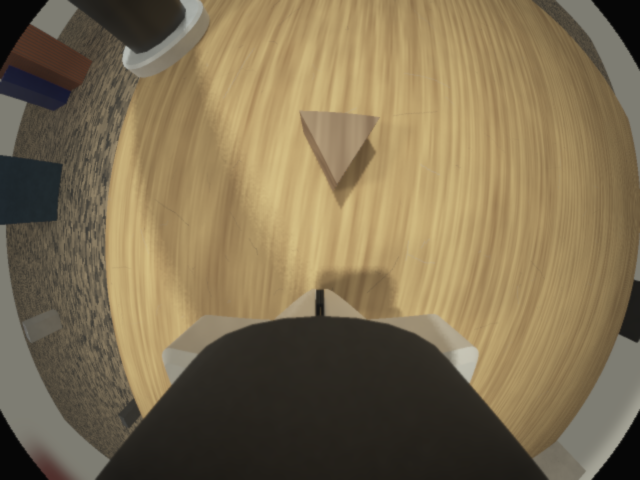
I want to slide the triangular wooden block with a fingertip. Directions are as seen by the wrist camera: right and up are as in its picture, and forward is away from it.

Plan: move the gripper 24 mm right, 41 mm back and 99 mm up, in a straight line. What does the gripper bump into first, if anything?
The triangular wooden block

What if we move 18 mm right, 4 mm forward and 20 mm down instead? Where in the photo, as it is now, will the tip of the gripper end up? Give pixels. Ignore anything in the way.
[347, 329]

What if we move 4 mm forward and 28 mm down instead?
[320, 340]
